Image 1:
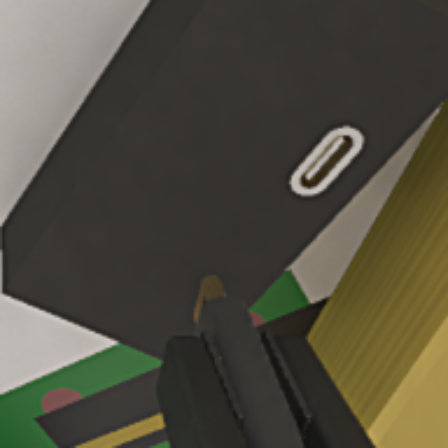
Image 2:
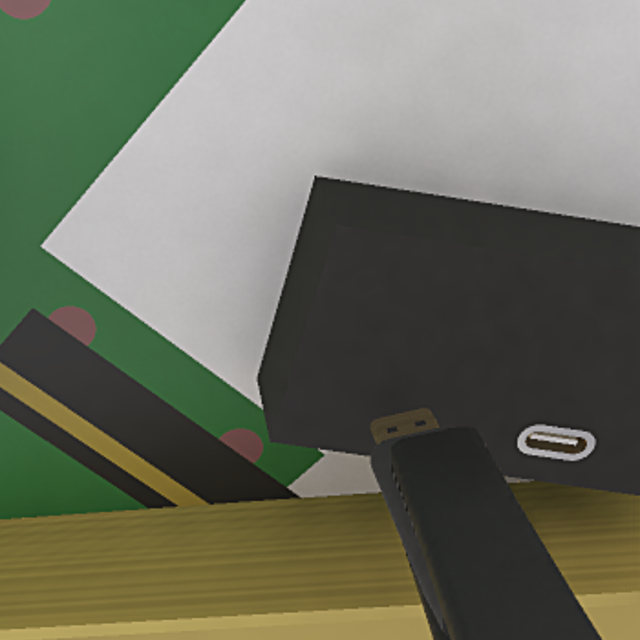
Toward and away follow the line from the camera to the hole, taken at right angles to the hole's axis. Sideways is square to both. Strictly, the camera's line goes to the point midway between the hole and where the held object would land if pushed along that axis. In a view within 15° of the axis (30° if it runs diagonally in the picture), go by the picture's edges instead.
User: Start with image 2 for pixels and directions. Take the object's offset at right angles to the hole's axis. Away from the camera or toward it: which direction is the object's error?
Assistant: Toward the camera.
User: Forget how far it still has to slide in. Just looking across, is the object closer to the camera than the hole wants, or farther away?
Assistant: closer
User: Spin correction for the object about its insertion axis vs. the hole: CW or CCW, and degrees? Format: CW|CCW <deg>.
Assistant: CW 24
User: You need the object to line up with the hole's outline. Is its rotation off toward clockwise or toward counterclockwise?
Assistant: It's off toward counterclockwise.
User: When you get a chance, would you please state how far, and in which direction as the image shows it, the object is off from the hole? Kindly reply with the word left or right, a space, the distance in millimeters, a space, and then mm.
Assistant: left 16.6 mm
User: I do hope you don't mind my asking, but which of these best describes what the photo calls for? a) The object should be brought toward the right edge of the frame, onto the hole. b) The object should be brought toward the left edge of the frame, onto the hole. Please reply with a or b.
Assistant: a
